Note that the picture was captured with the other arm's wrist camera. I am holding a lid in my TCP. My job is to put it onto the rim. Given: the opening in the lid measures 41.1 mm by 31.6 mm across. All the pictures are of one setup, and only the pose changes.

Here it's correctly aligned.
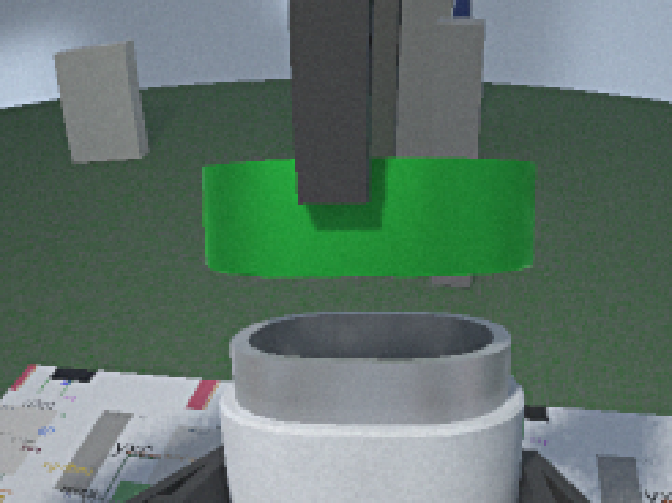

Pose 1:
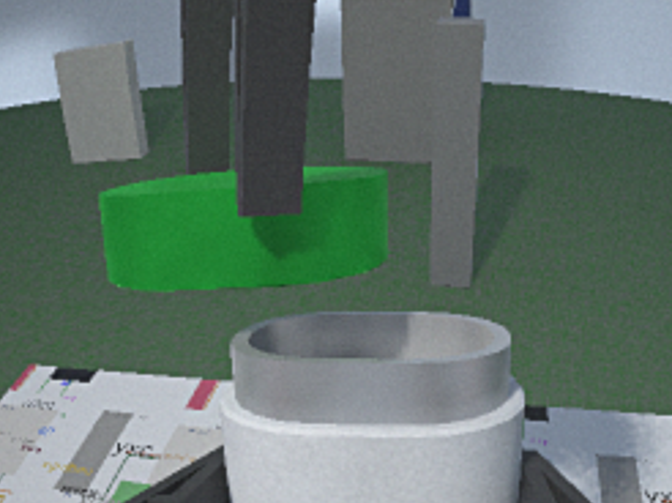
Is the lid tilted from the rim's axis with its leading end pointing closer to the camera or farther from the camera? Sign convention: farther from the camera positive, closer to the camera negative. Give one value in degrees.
5

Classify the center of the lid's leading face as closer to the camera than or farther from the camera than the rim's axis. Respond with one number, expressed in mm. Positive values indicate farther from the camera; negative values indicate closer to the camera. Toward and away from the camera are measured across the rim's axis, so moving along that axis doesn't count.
14

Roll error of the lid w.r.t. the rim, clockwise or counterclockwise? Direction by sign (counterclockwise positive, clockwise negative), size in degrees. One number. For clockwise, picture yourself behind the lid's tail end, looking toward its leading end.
0
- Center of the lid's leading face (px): (247, 261)
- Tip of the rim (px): (371, 333)
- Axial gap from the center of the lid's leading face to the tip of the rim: 9 mm

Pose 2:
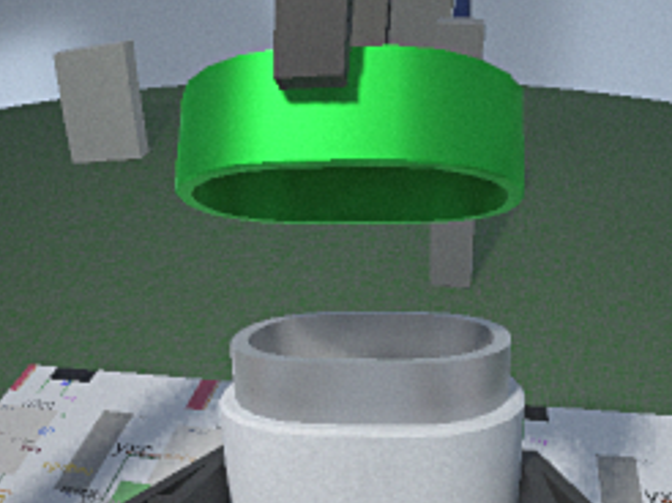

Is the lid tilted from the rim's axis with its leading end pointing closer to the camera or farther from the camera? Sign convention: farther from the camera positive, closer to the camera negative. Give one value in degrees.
-15

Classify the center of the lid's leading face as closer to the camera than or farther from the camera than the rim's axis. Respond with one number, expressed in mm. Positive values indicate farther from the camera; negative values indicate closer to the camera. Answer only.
-5

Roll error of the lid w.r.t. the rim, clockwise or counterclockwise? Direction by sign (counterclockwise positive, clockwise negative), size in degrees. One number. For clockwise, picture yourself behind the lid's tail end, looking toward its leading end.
2
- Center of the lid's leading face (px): (349, 199)
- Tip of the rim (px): (371, 333)
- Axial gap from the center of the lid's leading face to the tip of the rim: 19 mm

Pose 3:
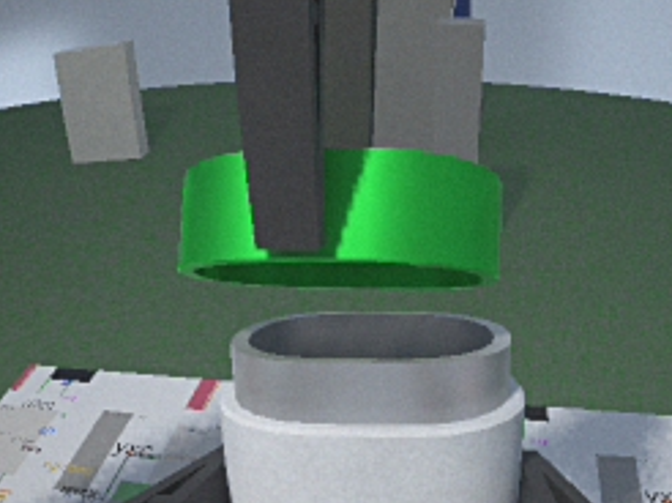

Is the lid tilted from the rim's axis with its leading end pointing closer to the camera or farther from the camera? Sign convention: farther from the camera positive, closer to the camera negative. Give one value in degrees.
-15

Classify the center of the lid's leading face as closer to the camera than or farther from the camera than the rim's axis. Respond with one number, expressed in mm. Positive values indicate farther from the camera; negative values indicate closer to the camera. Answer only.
1

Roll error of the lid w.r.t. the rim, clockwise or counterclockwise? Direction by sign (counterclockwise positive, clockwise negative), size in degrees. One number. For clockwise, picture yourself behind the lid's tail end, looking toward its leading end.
-2
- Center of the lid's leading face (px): (338, 277)
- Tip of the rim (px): (371, 333)
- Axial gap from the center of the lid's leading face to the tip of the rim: 8 mm

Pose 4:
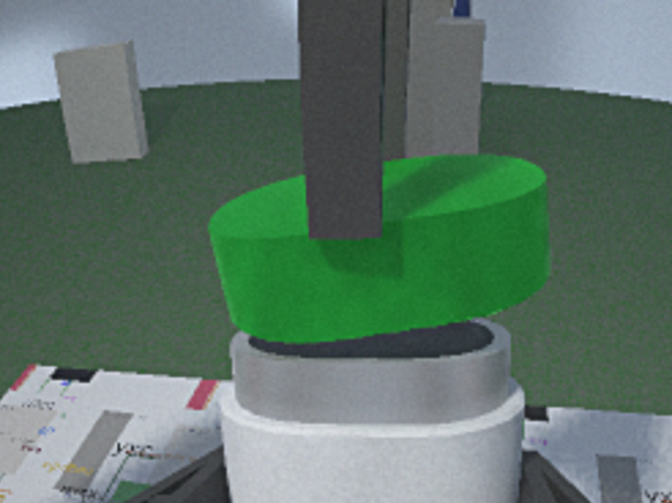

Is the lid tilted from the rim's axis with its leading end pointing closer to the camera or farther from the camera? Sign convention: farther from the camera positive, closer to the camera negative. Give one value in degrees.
12

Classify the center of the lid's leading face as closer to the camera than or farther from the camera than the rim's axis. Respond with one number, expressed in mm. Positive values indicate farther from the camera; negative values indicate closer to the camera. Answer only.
1

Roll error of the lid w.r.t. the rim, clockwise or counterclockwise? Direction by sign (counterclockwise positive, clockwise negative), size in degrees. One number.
6
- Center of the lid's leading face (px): (388, 279)
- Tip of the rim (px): (371, 333)
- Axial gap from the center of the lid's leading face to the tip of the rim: 8 mm

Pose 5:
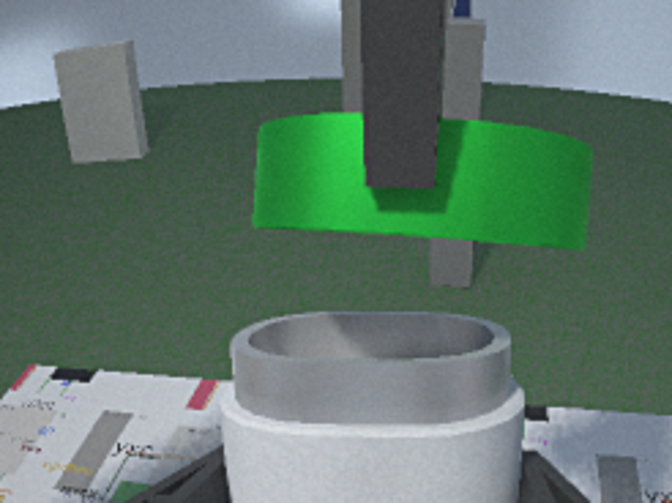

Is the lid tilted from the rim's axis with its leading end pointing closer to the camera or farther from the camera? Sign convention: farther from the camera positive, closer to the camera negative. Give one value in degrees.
-5

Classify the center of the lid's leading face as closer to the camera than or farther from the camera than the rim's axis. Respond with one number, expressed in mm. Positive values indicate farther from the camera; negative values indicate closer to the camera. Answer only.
-1

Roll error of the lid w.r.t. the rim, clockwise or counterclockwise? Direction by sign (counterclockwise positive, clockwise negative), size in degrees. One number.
-1
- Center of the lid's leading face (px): (419, 236)
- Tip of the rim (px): (371, 333)
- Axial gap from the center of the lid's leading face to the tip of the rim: 14 mm

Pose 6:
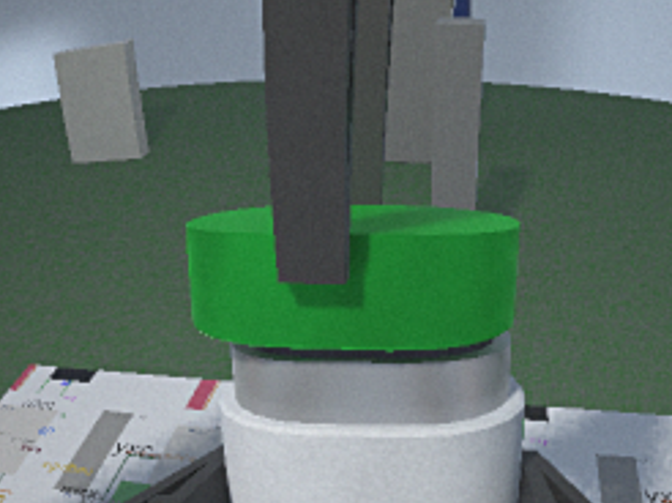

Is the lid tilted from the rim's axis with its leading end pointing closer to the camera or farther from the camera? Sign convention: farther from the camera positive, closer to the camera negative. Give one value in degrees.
3

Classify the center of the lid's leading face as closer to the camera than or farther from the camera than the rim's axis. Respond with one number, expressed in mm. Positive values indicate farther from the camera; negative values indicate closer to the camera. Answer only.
0

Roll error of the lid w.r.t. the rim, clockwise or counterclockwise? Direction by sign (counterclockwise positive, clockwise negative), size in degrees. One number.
0
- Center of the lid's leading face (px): (353, 311)
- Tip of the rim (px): (371, 333)
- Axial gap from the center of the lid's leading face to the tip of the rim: 3 mm

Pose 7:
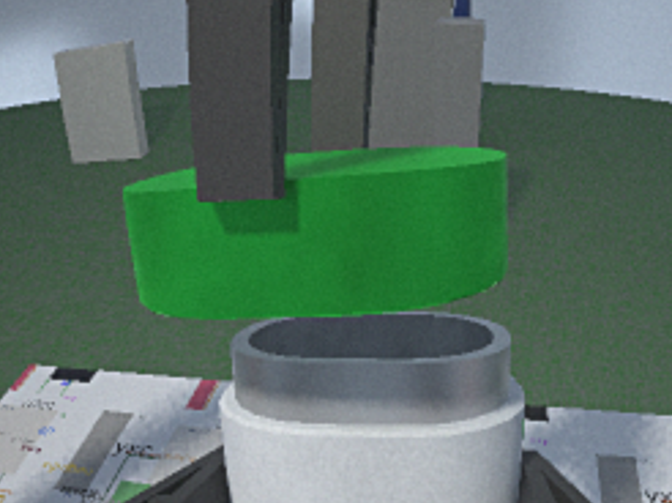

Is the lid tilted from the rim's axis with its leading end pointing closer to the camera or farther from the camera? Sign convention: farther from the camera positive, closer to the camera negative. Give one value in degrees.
6

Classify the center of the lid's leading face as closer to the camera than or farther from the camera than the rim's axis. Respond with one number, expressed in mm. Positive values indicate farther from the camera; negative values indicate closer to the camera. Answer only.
-11

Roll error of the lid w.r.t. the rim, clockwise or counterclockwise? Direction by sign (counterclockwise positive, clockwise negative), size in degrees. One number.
-4
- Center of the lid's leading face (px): (321, 271)
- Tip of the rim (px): (371, 333)
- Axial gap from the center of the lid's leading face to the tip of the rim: 11 mm
